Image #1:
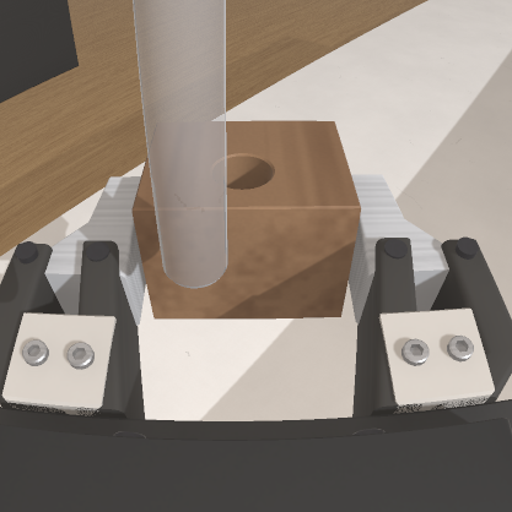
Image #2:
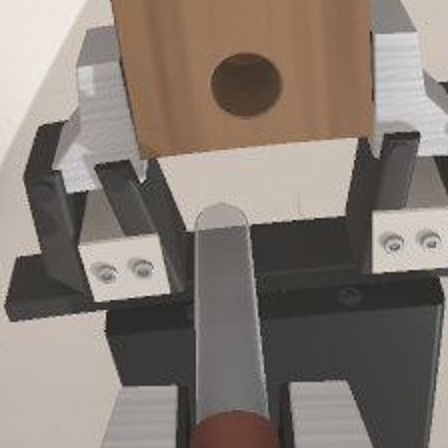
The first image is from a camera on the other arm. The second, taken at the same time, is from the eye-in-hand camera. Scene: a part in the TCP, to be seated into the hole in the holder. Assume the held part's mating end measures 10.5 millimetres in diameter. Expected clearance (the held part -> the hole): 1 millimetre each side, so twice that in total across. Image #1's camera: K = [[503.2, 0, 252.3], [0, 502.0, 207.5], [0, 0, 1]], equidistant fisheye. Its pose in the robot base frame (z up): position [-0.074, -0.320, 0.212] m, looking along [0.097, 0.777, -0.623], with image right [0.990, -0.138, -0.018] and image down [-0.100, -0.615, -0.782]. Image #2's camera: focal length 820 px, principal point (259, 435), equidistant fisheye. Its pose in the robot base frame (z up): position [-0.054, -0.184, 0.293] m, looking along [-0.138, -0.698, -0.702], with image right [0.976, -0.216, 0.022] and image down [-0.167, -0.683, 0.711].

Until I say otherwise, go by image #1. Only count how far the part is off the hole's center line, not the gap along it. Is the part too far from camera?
No
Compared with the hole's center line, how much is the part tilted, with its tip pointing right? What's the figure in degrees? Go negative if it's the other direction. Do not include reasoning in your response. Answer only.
-1
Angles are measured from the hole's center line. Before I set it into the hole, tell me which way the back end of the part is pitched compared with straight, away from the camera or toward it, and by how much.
Toward the camera by 2°
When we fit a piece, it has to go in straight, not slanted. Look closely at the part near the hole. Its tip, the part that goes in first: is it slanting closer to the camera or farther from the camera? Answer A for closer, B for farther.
B
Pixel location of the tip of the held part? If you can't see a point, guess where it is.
(195, 266)
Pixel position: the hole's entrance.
(242, 170)
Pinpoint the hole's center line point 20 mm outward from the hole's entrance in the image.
(241, 80)
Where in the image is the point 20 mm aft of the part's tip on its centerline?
(187, 165)
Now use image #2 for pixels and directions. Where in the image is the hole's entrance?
(245, 86)
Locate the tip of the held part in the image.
(221, 223)
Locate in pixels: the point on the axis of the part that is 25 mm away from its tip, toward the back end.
(225, 301)
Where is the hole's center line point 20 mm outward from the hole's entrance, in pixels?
(248, 130)
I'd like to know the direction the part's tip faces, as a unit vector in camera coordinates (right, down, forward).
[-0.07, -0.73, 0.68]
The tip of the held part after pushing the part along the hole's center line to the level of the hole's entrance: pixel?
(221, 223)
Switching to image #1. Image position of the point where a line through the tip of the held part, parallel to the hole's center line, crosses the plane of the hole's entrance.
(195, 267)
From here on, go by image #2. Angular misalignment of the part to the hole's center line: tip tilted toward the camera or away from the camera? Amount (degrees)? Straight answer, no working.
Toward, 2 degrees
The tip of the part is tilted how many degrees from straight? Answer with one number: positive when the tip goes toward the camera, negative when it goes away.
+2°
